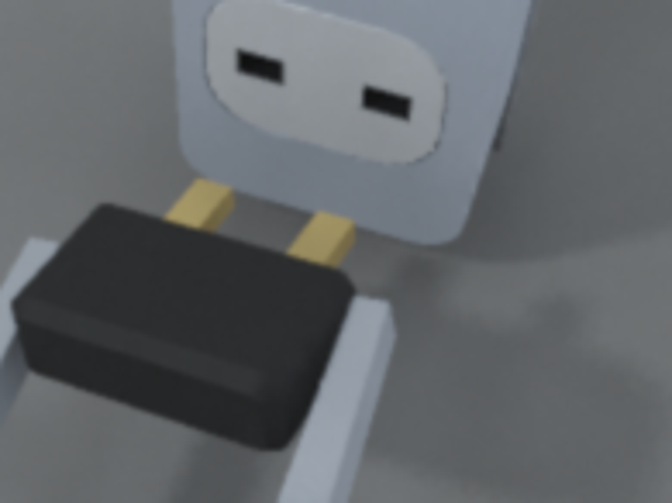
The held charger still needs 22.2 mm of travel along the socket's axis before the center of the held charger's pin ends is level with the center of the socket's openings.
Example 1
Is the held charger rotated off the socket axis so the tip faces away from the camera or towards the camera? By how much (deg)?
8° away
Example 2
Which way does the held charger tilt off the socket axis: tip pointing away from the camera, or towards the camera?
Away
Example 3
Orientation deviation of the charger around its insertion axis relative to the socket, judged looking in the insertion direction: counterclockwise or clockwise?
counterclockwise
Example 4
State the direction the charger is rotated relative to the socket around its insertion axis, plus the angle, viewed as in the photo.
counterclockwise, 12°
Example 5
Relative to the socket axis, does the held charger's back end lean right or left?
Left
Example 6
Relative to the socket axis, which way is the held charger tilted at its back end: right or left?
Left
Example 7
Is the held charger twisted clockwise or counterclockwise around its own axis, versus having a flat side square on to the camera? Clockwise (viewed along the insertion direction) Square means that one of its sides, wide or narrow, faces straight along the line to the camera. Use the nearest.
Counterclockwise
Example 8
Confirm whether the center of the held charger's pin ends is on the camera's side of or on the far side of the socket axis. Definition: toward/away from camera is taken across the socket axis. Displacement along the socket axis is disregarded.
Far side
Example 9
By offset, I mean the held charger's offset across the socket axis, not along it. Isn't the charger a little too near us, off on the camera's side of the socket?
No
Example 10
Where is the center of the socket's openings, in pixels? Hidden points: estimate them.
[322, 85]
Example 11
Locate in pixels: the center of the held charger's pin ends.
[277, 206]
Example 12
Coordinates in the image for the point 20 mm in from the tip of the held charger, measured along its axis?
[215, 284]
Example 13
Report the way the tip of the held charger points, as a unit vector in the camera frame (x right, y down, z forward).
[0.45, -0.65, 0.61]
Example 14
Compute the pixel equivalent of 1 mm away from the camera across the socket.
3.8
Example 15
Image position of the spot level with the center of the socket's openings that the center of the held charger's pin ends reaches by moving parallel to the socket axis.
[320, 105]
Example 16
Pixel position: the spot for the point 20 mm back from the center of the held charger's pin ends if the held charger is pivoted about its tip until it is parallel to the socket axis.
[235, 306]
